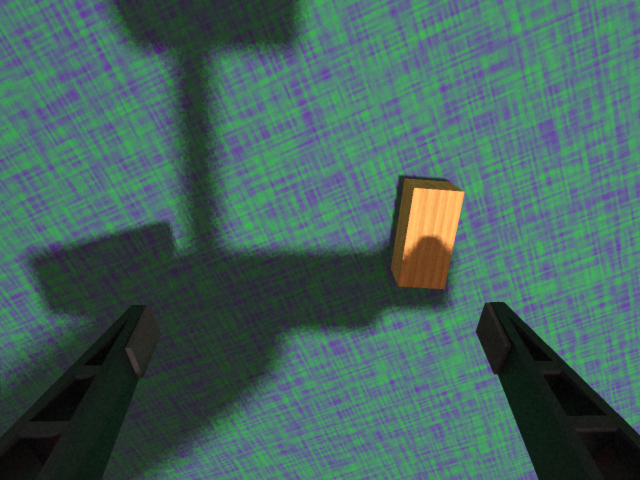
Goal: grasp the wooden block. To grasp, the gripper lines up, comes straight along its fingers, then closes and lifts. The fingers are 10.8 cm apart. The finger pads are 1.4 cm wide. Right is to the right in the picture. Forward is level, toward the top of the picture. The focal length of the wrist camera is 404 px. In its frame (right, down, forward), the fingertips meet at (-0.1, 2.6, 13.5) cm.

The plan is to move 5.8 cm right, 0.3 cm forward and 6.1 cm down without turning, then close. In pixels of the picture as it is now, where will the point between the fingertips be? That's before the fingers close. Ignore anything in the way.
(440, 245)

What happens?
It's held firmly, and lifts cleanly.
